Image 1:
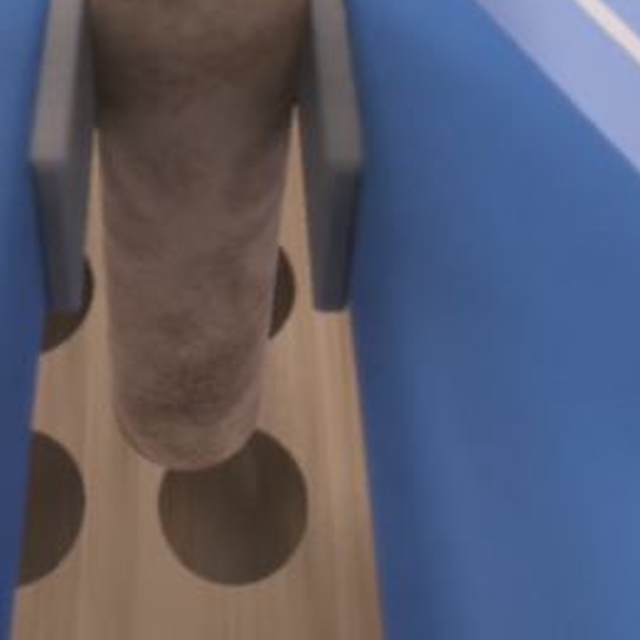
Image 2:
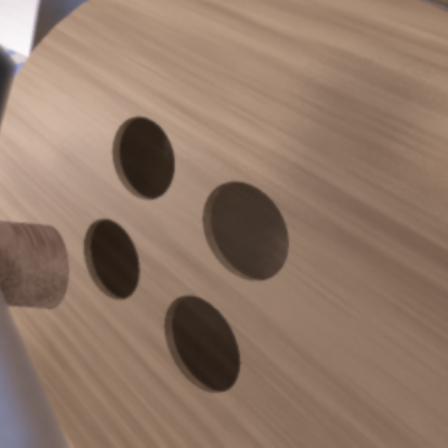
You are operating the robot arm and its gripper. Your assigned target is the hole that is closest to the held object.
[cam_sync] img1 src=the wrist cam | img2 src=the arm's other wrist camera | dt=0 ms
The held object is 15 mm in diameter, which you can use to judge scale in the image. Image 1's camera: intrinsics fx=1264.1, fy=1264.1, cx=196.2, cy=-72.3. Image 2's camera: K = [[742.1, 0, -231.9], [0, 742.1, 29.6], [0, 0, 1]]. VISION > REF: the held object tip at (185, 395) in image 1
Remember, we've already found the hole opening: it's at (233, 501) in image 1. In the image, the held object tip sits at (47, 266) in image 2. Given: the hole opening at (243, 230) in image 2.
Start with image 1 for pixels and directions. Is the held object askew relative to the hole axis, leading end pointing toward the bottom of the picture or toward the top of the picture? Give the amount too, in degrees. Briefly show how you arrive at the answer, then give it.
Leading end at (185, 395)
50 mm back along its center line: (195, 65)
If it were straight, that would be at (161, 176)
The difference has a component of 117.2 px toward the top of the picture
At about 12.64 px/mm, that's 117.2 / 12.64 = 9.3 mm
Its rear end leans asin(9.3 / 50) = 11° that way, so its leading end points toward the bottom of the picture
Answer: down, 11°
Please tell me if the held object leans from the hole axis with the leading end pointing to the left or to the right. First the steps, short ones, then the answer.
Leading end at (185, 395)
50 mm back along its center line: (195, 65)
If it were straight, that would be at (161, 176)
The difference has a component of 32.9 px to the right
At about 14.14 px/mm, that's 32.9 / 14.14 = 2.3 mm
Its rear end leans asin(2.3 / 50) = 3° that way, so its leading end points to the left
Answer: left
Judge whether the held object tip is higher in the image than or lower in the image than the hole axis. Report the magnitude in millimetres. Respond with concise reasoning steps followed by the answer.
Leading end at (185, 395), hole at (233, 501)
Gap along the axis ≈ 44.2 mm
Pushed straight in, it lands at (197, 499)
Its miss has a component of 2.9 px toward the top of the picture
Scale that way ≈ 8.39 px/mm
Offset = 2.9 / 8.39 = 0.3 mm
Answer: higher, 0.3 mm
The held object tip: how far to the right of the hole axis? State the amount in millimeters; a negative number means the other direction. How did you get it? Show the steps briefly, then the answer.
Leading end at (185, 395), hole at (233, 501)
Gap along the axis ≈ 44.2 mm
Pushed straight in, it lands at (197, 499)
Its miss has a component of 35.6 px to the left
Scale that way ≈ 7.82 px/mm
Offset = 35.6 / 7.82 = 4.6 mm
Answer: -4.6
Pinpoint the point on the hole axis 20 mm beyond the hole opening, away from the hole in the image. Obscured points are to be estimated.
(232, 461)
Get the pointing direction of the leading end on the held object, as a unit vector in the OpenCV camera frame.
[-0.02, 0.73, 0.68]
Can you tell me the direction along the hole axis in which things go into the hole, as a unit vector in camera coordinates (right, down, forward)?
[0.03, 0.60, 0.80]
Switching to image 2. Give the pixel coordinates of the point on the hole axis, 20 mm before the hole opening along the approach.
(161, 237)
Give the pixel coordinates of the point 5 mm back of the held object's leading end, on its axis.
(22, 264)
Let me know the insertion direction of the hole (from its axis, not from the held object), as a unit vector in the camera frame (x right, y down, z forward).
[0.96, 0.01, 0.28]
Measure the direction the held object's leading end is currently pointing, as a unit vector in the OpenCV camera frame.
[0.99, 0.12, 0.12]
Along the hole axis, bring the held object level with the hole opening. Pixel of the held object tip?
(234, 248)
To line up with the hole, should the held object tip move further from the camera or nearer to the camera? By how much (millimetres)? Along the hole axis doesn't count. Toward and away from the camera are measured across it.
nearer, 3.2 mm
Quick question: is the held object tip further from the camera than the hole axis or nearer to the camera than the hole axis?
further
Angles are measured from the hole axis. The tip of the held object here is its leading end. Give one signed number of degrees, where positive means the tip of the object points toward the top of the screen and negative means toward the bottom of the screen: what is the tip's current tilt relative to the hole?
-9
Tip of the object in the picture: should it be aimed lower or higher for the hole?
higher
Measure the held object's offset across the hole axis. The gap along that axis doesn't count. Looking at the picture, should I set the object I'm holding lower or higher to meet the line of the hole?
higher
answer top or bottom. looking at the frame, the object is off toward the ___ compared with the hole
bottom
